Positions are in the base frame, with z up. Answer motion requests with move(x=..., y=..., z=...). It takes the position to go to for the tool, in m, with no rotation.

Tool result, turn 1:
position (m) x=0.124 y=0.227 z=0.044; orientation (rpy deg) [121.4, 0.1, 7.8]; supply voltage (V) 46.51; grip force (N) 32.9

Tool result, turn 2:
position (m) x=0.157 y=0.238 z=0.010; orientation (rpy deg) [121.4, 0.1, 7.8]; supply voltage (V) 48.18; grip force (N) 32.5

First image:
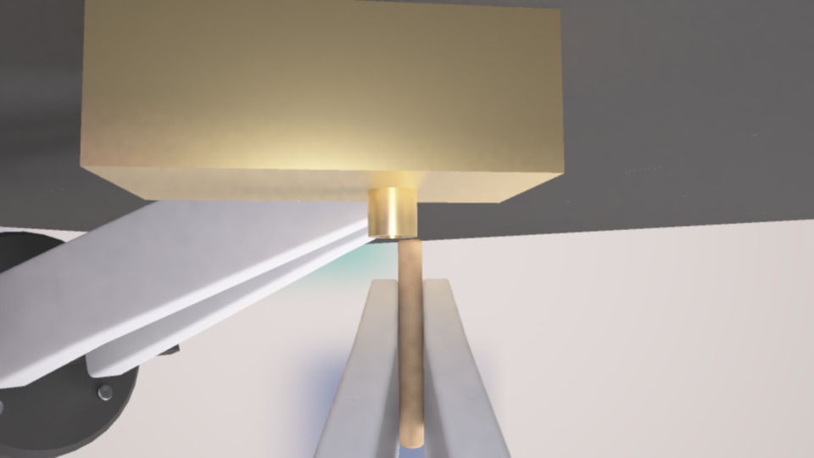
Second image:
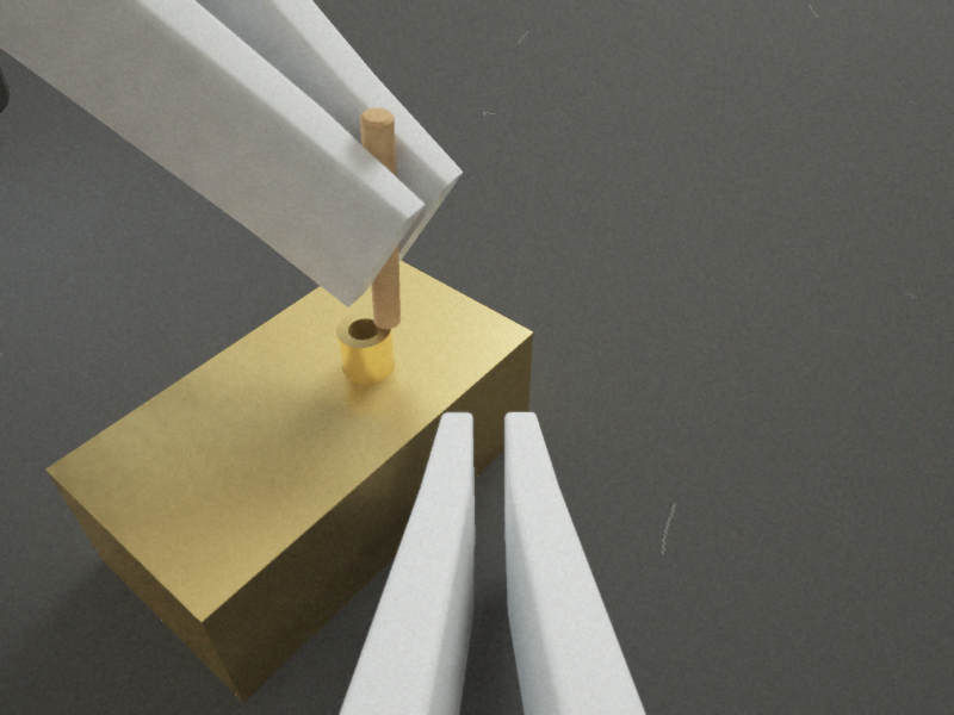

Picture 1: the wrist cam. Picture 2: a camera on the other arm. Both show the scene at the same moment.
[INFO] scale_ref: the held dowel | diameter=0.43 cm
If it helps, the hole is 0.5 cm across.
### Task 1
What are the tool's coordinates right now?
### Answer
x=0.157 y=0.238 z=0.010
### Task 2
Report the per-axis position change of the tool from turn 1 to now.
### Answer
x=0.033 y=0.011 z=-0.034
